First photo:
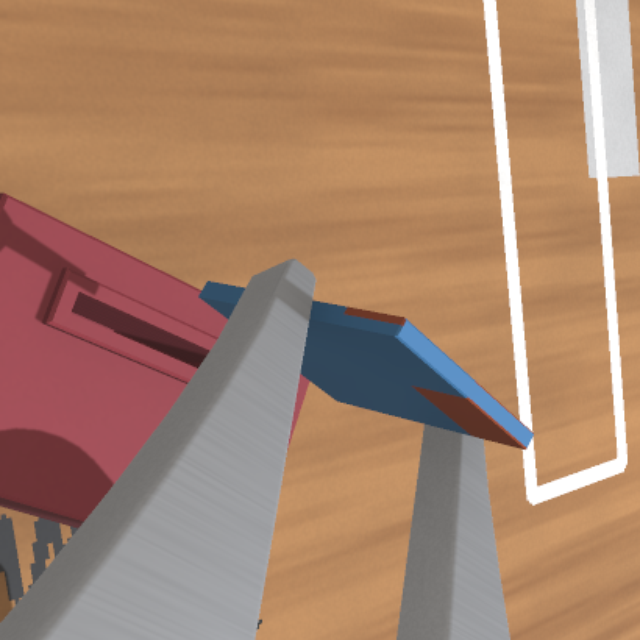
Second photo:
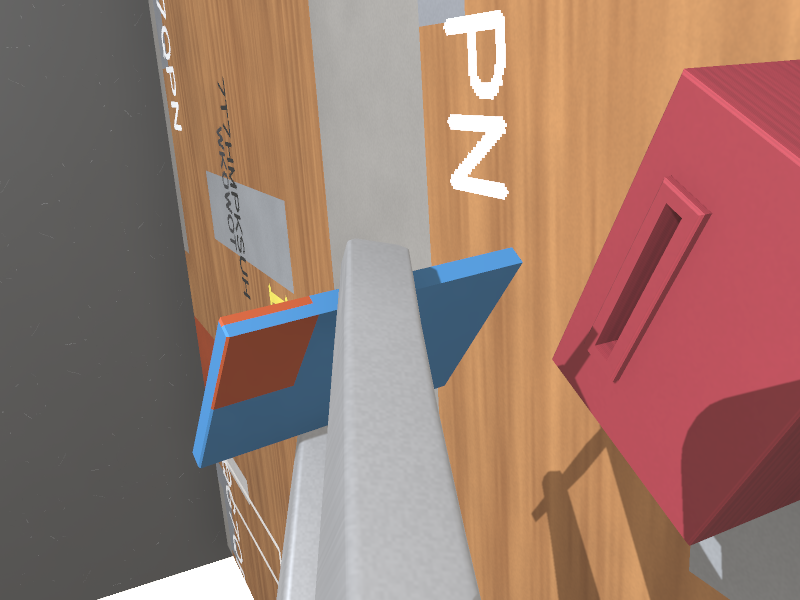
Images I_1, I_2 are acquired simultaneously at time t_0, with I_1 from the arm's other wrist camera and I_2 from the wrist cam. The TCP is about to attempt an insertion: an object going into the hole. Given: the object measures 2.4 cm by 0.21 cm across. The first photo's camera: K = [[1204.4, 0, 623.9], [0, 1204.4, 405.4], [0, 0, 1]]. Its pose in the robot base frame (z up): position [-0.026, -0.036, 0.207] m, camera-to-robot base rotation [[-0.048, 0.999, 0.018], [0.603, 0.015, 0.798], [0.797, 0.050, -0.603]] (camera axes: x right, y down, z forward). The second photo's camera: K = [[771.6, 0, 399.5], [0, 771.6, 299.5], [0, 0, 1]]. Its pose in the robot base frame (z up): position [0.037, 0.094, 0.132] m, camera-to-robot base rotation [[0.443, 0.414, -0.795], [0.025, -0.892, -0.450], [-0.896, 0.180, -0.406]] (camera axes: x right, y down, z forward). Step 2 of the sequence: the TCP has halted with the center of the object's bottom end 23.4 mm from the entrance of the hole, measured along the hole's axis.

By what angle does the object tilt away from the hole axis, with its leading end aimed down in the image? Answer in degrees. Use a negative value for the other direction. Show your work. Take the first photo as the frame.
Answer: Leading end at (275, 344)
30 mm back along its center line: (457, 385)
If it were straight, that would be at (457, 350)
The difference has a component of 35.5 px down in the image
At about 9.75 px/mm, that's 35.5 / 9.75 = 3.6 mm
Its rear end leans asin(3.6 / 30) = 7° that way, so its leading end points up in the image
So: -7
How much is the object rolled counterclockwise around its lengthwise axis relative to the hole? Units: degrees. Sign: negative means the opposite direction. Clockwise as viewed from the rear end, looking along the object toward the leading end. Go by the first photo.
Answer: -9
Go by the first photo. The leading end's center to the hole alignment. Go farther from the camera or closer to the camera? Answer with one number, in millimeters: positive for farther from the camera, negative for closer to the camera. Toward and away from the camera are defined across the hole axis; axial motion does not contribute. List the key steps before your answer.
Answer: The first photo: leading end at (275, 344), hole at (161, 340)
The second photo: leading end at (476, 322), hole at (634, 288)
Let g be the gap along the axis, d the offset away from the first photo's camera, and s the offset downward in the first photo
s ≈ 0.0 mm
In the first photo it looks 12.5 mm out along the axis: 0.53 g + 0.85 d = 12.5
In the second photo it looks 17.7 mm out along the axis: 0.76 g - 0.34 d - 0.56 s = 17.7
Solving: g = 23.4 mm, d = 0.1 mm
So: -0.1
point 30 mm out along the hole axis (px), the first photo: (310, 345)
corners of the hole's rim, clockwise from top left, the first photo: (78, 291), (241, 364), (235, 384), (70, 313)
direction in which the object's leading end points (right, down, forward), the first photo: [-0.79, -0.17, 0.59]
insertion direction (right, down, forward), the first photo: [-0.80, -0.05, 0.60]
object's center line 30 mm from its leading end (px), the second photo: (227, 396)
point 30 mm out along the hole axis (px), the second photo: (425, 335)
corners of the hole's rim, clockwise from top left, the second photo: (666, 203), (682, 218), (606, 360), (594, 345)
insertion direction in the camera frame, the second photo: [0.90, -0.18, 0.41]
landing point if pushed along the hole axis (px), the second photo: (634, 287)
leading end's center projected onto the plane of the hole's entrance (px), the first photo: (162, 341)
